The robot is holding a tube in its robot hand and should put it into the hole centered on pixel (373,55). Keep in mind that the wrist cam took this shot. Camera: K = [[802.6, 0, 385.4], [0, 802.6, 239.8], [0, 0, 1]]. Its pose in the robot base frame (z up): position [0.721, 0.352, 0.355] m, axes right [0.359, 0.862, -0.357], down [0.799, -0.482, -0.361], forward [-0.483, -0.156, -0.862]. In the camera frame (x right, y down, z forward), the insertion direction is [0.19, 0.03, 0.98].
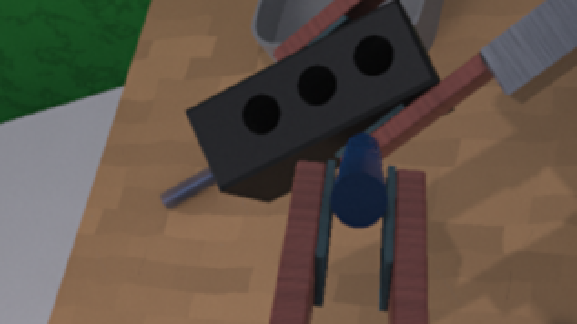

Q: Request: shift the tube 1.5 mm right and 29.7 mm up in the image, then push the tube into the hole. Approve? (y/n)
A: No. Swing the tube's rear end 12° left and 13° up in the image, pivoting on its tip. Then make that move, and guide it straight in.
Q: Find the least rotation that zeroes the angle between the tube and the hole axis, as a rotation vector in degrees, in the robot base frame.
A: [4, -18, -2]
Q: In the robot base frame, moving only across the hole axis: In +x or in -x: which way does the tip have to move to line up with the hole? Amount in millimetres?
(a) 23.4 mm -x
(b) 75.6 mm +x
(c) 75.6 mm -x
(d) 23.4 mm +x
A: a
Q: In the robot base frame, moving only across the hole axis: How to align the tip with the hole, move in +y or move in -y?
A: +y
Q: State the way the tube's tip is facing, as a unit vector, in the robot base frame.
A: [-0.64, -0.07, -0.76]
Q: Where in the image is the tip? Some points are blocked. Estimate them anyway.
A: (362, 150)
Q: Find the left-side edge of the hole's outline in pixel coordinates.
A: (353, 56)
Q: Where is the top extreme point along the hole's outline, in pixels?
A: (373, 34)
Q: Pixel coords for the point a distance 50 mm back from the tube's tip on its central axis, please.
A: (361, 171)
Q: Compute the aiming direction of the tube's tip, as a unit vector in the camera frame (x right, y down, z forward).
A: [-0.02, -0.21, 0.98]
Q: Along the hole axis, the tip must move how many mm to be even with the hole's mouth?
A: 7.9 mm
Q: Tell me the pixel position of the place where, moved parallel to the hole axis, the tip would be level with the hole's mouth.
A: (368, 153)
